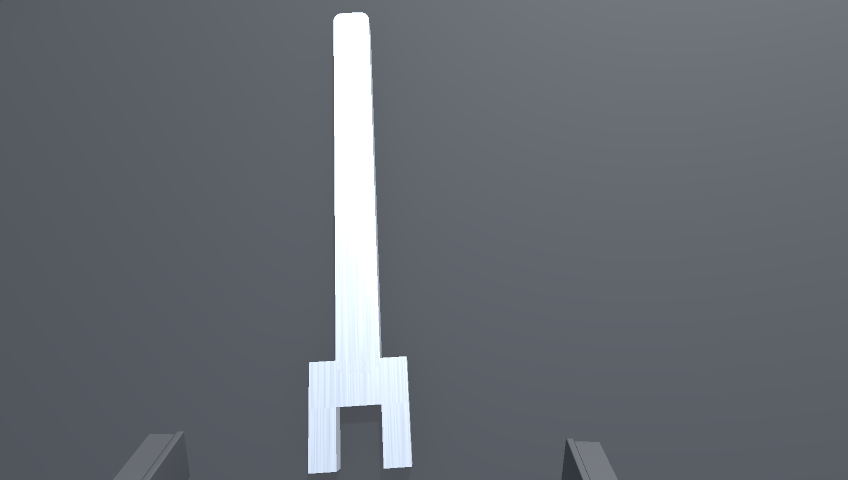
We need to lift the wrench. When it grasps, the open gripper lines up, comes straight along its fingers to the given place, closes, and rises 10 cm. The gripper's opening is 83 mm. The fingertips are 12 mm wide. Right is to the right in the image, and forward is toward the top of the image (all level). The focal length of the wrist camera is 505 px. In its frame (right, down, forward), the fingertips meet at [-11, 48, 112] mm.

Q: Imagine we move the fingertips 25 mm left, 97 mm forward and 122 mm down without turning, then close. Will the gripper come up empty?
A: No.

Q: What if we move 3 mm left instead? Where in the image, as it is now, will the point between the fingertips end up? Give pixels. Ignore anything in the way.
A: [360, 456]
